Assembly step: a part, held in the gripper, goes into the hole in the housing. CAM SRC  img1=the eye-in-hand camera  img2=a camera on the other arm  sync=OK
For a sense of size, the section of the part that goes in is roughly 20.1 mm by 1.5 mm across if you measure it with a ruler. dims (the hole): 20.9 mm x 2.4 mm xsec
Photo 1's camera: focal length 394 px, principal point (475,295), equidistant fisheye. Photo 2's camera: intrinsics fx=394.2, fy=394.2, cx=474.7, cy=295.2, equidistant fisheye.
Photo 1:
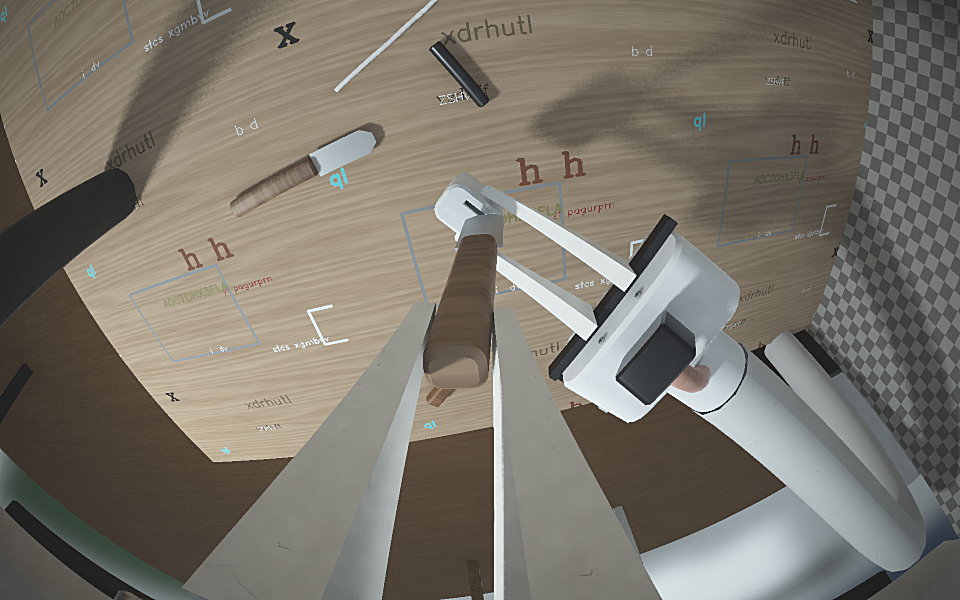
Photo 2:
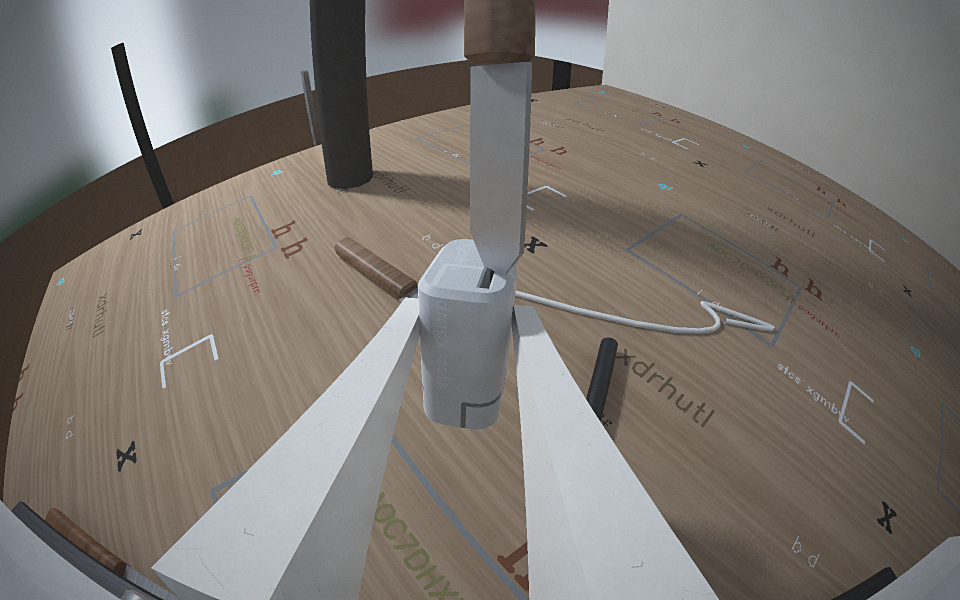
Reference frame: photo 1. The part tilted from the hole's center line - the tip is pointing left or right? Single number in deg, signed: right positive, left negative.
+1.5

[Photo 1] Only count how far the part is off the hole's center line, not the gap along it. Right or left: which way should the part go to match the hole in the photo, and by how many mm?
Left, 2.7 mm

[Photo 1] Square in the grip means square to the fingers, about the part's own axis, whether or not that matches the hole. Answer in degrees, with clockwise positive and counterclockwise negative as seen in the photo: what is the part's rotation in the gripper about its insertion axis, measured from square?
-11.2°

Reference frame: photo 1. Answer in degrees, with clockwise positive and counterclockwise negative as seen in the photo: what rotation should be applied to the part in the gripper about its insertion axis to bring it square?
+11.2°

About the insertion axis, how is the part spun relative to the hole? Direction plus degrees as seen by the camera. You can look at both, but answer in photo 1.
CCW 45.7°

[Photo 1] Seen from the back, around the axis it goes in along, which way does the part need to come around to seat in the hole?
Clockwise

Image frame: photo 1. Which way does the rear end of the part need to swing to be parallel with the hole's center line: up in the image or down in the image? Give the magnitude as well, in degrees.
1.2° up

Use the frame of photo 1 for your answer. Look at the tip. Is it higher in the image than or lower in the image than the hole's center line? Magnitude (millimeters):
0.4 mm lower

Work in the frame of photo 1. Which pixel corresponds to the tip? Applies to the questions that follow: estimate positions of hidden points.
(485,215)

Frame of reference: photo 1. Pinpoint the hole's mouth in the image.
(480,213)

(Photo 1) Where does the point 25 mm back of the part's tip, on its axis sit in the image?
(482,228)

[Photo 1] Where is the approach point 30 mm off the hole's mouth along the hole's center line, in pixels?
(477,229)

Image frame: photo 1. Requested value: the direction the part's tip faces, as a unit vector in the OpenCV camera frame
[0.08, -0.45, 0.89]

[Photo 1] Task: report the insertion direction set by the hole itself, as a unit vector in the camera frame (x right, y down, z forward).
[0.05, -0.43, 0.90]

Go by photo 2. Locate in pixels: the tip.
(494,270)

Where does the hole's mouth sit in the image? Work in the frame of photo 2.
(490,269)

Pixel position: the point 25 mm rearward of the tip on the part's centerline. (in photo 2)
(496,174)

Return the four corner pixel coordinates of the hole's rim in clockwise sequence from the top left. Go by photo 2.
(491,254), (499,255), (488,287), (479,286)

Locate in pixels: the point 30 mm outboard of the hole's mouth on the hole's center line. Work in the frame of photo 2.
(496,156)

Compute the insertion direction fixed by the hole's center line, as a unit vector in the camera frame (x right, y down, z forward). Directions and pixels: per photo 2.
[-0.04, 0.87, 0.48]

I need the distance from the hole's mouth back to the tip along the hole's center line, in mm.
1.0

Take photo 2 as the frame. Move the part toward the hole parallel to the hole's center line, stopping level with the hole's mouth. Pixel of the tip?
(493,273)

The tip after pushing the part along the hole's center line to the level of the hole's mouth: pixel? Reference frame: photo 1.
(485,214)

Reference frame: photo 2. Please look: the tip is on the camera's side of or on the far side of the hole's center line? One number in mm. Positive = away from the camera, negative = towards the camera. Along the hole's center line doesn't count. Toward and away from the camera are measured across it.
-2.5

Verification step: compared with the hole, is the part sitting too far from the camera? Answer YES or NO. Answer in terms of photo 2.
NO

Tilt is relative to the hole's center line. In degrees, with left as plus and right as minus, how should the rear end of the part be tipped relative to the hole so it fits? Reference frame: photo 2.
-1.8°
